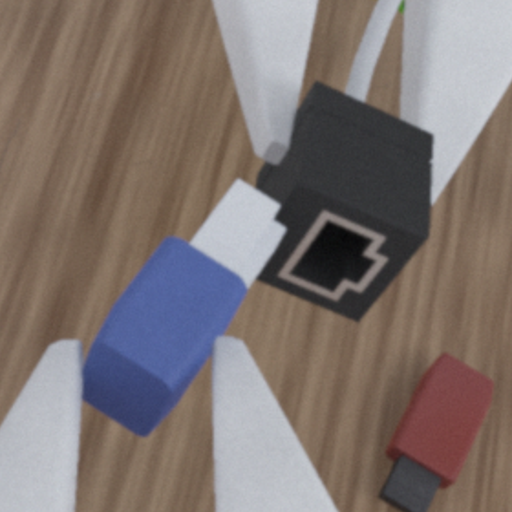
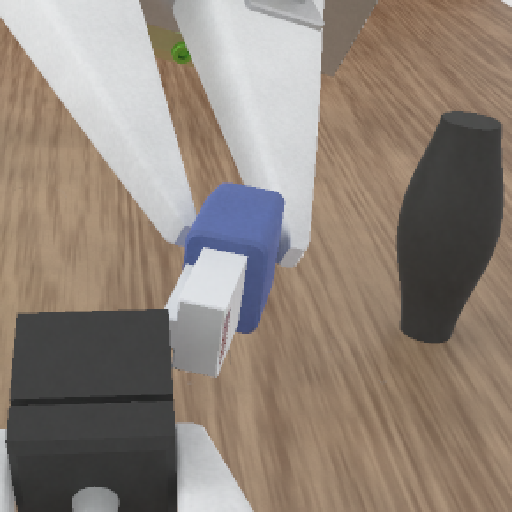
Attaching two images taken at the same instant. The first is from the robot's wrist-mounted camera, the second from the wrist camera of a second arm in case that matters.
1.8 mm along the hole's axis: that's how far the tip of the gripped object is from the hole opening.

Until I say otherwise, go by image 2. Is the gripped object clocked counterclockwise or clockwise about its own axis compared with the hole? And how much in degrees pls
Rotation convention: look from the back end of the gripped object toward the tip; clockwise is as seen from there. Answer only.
counterclockwise, 4.5 degrees
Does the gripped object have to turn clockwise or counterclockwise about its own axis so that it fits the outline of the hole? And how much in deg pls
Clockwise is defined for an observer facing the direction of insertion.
clockwise, 4.5 degrees
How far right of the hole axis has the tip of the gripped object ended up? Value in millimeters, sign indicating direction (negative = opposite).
14
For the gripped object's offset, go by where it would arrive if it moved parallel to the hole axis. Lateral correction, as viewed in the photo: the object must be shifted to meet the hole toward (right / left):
Left
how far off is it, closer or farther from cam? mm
closer, 2 mm
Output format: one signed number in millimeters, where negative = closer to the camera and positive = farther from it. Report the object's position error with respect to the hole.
-2
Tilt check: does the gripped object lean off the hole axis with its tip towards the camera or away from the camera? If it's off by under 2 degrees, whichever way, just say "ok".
towards
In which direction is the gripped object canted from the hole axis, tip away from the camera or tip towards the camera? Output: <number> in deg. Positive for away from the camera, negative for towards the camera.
-9.4
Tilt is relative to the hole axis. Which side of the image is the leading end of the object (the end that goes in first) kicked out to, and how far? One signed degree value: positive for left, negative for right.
16.6°
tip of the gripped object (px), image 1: (246, 216)
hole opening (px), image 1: (330, 257)
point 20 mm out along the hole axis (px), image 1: (317, 363)
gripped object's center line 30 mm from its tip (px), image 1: (136, 370)
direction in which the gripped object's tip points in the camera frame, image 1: [0.46, -0.67, 0.58]
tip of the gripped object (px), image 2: (197, 339)
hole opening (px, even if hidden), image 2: (97, 365)
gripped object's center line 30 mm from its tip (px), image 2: (242, 237)
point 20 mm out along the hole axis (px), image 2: (98, 271)
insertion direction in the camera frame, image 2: [0.04, 0.70, -0.71]
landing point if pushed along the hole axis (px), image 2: (198, 349)
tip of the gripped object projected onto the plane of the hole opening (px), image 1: (248, 207)
